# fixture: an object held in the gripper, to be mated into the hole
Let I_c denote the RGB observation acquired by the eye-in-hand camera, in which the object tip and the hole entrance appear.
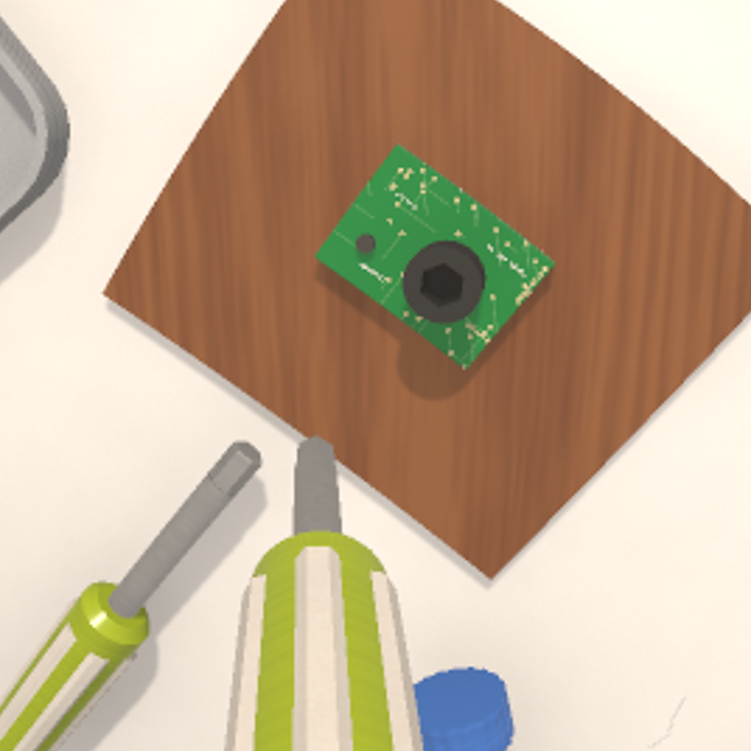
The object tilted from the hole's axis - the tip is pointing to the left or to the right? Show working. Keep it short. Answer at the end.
Tip at (314, 453)
50 mm back along its center line: (318, 567)
If it were straight, that would be at (237, 565)
The difference has a component of 79.0 px to the right
At about 6.45 px/mm, that's 79.0 / 6.45 = 12.2 mm
Its rear end leans asin(12.2 / 50) = 14° that way, so its tip points to the left
Final answer: left
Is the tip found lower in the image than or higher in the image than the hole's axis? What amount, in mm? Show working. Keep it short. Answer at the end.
Tip at (314, 453), hole at (441, 285)
Gap along the axis ≈ 4.8 mm
Pushed straight in, it lands at (320, 445)
Its miss has a component of 172.2 px toward the bottom of the picture
Scale that way ≈ 4.91 px/mm
Offset = 172.2 / 4.91 = 35.1 mm
Final answer: lower, 35.1 mm
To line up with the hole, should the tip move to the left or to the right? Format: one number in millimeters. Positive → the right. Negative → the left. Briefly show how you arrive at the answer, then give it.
Tip at (314, 453), hole at (441, 285)
Gap along the axis ≈ 4.8 mm
Pushed straight in, it lands at (320, 445)
Its miss has a component of 114.2 px to the left
Scale that way ≈ 5.14 px/mm
Offset = 114.2 / 5.14 = 22.2 mm
Final answer: 22.2
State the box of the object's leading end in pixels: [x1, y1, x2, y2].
[299, 437, 330, 468]
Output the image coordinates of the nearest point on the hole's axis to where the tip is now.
(439, 289)
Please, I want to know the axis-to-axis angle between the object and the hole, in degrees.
14 deg
